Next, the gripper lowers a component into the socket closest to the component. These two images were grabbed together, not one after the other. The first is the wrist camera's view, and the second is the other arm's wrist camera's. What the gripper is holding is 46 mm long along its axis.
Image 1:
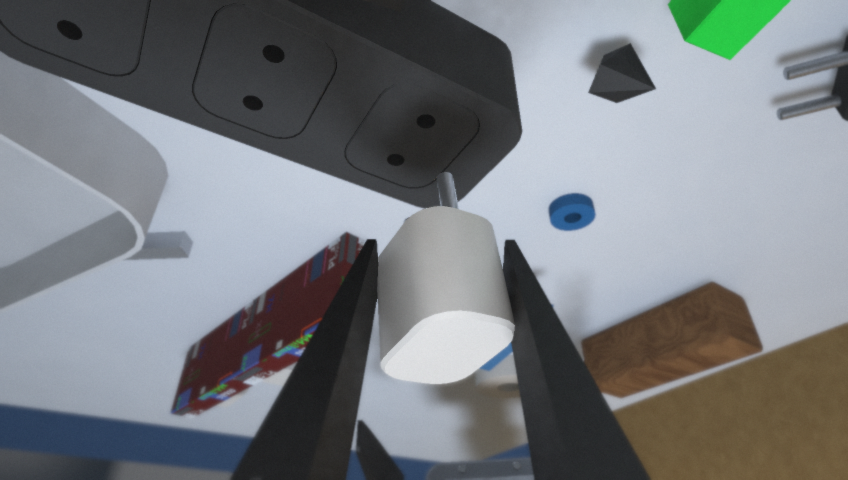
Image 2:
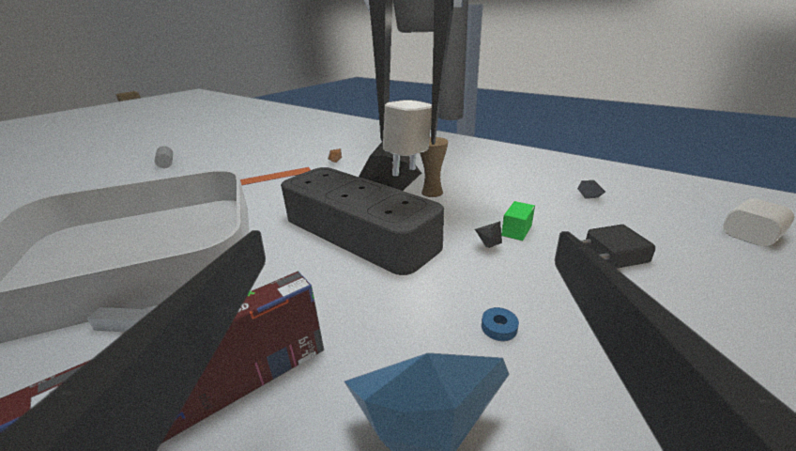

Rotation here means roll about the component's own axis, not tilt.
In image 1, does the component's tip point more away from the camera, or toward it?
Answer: Away

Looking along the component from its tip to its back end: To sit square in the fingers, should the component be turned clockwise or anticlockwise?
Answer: Clockwise

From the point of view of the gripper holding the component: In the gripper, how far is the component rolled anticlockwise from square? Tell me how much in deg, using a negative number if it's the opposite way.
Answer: -30.0

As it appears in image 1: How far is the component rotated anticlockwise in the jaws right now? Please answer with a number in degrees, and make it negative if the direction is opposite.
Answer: -30.0

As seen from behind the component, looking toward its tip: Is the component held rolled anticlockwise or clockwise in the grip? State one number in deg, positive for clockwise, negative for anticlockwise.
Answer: 30.0
